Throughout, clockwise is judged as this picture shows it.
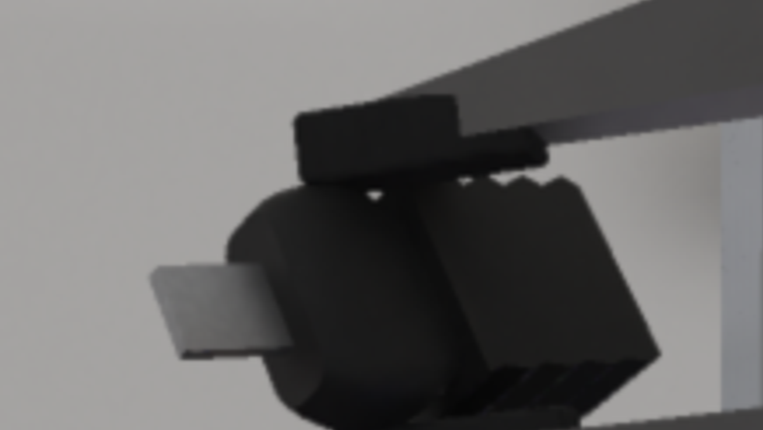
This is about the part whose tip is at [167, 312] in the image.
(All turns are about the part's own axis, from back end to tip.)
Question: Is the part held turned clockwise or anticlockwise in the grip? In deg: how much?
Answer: Anticlockwise, 24°
